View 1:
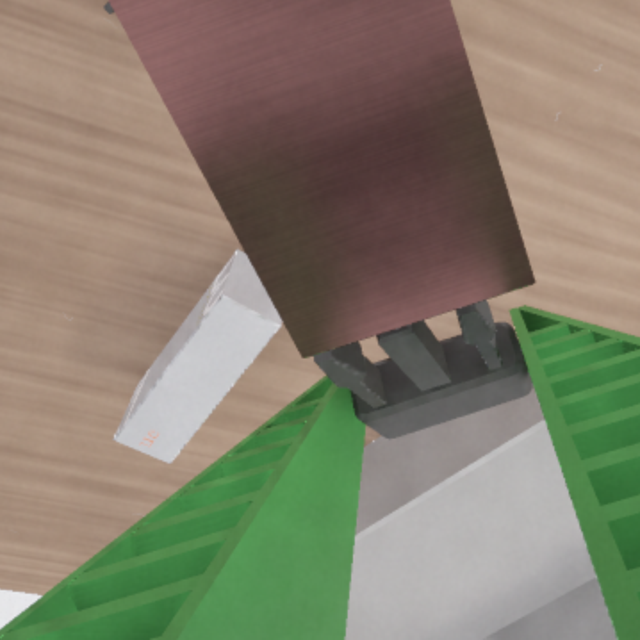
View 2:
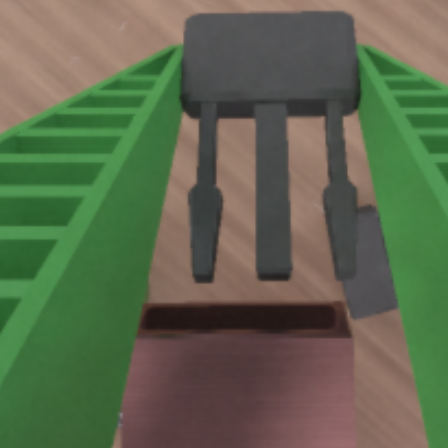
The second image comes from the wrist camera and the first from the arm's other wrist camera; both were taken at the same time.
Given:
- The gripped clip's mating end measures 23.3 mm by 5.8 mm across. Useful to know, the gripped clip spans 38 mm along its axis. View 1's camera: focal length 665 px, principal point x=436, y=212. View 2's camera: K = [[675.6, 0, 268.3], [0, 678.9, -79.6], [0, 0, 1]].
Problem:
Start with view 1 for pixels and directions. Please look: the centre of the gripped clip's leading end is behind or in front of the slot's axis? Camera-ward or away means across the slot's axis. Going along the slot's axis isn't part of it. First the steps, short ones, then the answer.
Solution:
View 1: tip at x=390, y=316, slot at x=416, y=299
View 2: tip at x=274, y=277, slot at x=240, y=317
Let g be the gap along the axis, d the offset away from view 1's camera, and s the offset to the right in view 1
s ≈ -3.7 mm
In view 1 it looks 0.7 mm out along the axis: 0.84 g - 0.55 d - 0.02 s = 0.7
In view 2 it looks 4.3 mm out along the axis: 0.92 g + 0.37 d + 0.09 s = 4.3
Solving: g = 3.4 mm, d = 4.1 mm
Answer: behind
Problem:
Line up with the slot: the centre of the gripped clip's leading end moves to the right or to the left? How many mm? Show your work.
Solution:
Tip at x=390, y=316, slot at x=416, y=299
Gap along the axis ≈ 3.4 mm
Pushed straight in, it lands at x=380, y=294
Its miss has a component of 31.0 px to the left
Scale that way ≈ 8.45 px/mm
Offset = 31.0 / 8.45 = 3.7 mm
Answer: 3.7 mm right
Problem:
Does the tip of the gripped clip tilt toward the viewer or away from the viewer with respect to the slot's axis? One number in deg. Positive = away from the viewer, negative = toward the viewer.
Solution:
-30
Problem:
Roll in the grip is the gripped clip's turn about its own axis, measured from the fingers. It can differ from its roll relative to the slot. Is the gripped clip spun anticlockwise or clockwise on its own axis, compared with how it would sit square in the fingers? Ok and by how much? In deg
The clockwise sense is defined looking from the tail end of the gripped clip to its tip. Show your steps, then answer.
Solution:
Across its tip, its midline runs from x=311, y=342 to x=470, y=289
Square in the fingers, that would run from x=311, y=341 to x=470, y=289
So it's rolled about 0°
Answer: 0°
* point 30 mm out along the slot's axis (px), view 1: x=486, y=469
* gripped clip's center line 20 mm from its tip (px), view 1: x=428, y=363
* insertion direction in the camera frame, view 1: [-0.31, -0.84, -0.45]
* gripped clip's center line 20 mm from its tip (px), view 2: x=271, y=127
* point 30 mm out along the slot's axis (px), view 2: x=239, y=70
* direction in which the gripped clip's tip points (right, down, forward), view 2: [0.02, 0.78, -0.62]
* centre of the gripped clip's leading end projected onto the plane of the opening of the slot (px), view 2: x=274, y=305
